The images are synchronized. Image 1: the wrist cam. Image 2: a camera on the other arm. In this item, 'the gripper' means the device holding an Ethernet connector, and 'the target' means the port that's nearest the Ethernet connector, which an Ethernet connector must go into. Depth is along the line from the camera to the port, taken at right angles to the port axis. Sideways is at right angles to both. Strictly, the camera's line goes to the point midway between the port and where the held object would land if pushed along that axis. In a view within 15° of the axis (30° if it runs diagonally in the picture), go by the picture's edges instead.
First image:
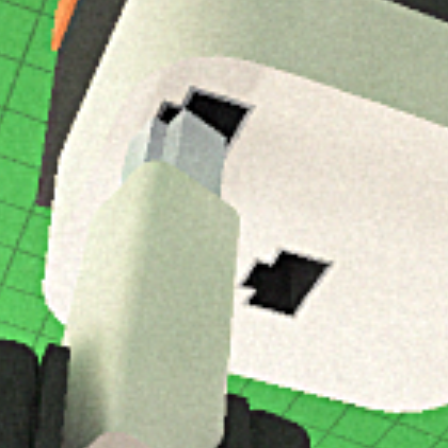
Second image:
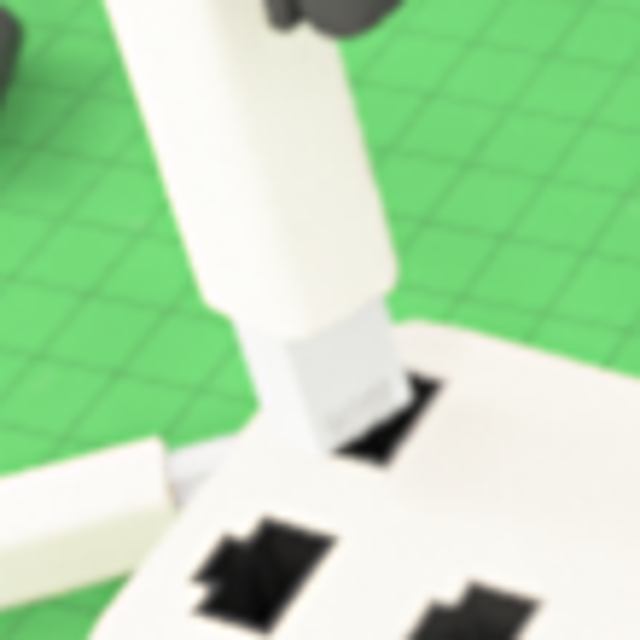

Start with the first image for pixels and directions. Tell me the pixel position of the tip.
(176, 151)
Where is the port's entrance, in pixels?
(203, 133)
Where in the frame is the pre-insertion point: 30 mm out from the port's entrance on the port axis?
(200, 315)
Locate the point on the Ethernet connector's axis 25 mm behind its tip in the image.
(156, 272)
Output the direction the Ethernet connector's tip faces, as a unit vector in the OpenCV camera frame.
[0.07, -0.76, 0.65]
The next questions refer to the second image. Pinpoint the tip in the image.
(342, 418)
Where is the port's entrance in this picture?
(382, 414)
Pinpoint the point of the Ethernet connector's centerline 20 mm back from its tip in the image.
(290, 243)
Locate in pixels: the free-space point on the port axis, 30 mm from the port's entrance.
(316, 182)
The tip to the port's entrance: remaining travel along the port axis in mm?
1.4 mm
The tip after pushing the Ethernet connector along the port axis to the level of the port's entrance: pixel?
(345, 428)
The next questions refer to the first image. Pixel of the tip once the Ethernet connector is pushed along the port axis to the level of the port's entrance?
(176, 144)
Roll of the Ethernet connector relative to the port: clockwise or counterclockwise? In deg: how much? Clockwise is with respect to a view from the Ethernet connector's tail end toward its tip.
17 degrees clockwise
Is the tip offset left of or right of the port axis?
left
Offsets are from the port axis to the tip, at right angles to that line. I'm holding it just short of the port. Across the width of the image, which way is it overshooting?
To the left.
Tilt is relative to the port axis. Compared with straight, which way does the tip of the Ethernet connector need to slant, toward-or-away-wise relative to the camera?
Toward the camera
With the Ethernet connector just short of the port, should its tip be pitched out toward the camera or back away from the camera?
Out toward the camera
